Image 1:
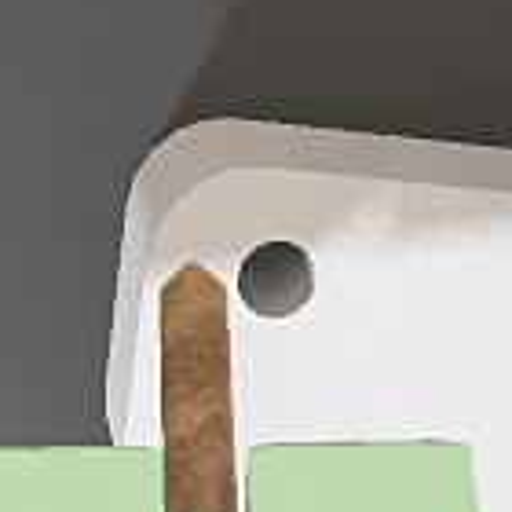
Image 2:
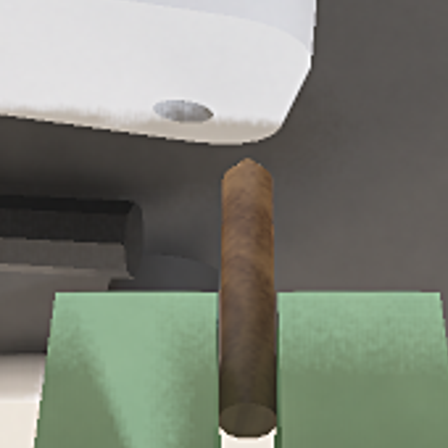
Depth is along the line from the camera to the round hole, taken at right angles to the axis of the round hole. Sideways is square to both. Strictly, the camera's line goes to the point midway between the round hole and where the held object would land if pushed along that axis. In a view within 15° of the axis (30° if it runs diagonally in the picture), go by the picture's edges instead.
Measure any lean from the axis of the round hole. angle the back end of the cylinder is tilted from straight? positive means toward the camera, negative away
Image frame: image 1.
-25.3°
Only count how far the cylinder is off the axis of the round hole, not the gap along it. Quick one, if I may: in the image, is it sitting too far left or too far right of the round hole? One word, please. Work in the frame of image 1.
left
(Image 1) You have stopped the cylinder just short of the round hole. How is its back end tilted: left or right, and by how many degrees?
Left, 16.7°
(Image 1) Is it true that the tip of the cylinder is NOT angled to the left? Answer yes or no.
yes
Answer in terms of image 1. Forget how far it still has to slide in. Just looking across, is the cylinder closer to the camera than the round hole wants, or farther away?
closer
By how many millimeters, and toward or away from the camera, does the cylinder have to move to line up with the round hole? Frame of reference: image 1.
5 mm away from the camera.
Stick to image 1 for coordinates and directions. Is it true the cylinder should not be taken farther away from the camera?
No
